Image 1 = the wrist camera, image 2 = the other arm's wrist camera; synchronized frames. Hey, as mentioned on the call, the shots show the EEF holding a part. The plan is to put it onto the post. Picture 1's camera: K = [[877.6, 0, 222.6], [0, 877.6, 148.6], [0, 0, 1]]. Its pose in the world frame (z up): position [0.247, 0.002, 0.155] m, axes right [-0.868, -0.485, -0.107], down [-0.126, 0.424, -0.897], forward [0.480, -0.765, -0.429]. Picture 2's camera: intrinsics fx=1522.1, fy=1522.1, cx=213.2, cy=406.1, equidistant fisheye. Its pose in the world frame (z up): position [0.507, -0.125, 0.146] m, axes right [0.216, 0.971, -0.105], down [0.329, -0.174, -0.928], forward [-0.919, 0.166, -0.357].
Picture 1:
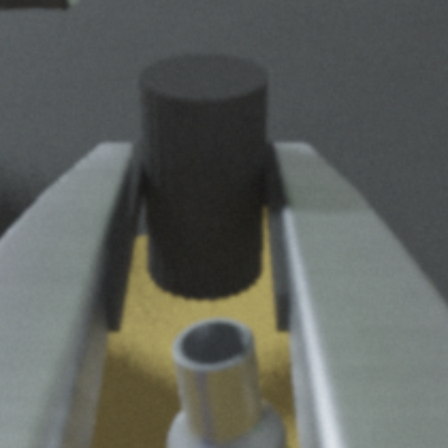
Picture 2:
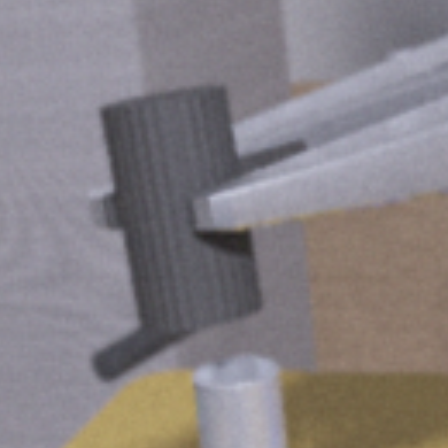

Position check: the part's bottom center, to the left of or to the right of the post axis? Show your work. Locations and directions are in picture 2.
Bottom at [201, 315], post at [235, 370]
Gap along the axis ≈ 9.9 mm
Pushed straight on, it lands at [209, 382]
Its miss has a component of 27.5 px left
Scale that way ≈ 7.1 px/mm
Offset = 27.5 / 7.1 = 3.9 mm
Answer: Left
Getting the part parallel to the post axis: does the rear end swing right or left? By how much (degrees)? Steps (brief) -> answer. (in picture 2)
Bottom at [201, 315]
30 mm back along its center line: [163, 100]
If it were straight, that would be at [177, 101]
The difference has a component of 14.4 px left
At about 7.51 px/mm, that's 14.4 / 7.51 = 1.9 mm
Its rear end leans asin(1.9 / 30) = 4° that way, so its bottom points right
Answer: Right, 4°
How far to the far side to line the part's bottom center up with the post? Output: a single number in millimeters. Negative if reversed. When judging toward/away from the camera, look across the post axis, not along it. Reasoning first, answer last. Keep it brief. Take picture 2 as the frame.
Picture 2: bottom at [201, 315], post at [235, 370]
Picture 1: bottom at [205, 267], post at [213, 342]
Let g be the gap along the axis, d the offset away from picture 2's camera, and s the offset to the right in picture 2
s ≈ -3.9 mm
In picture 2 it looks 8.1 mm out along the axis: 0.94 g + 0.34 d = 8.1
In picture 1 it looks 11.0 mm out along the axis: 0.79 g - 0.44 d - 0.43 s = 11.0
Solving: g = 9.9 mm, d = -3.5 mm
Answer: +3.5
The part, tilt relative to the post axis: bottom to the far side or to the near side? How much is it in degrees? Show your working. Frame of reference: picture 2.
If it were straight, the part would be seen about 73° from end-on
It's seen about 78° from end-on
Its rear end leans 78 - 73 = 5° to the far side, so its bottom points to the near side
Answer: Near side, 5°
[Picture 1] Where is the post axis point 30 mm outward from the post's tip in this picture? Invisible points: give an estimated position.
[188, 162]
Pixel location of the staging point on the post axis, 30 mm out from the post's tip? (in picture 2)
[213, 164]
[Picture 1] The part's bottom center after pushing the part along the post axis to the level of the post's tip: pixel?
[212, 321]
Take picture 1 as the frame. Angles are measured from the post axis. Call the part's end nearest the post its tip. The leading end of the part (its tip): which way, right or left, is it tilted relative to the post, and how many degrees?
Left, 6°
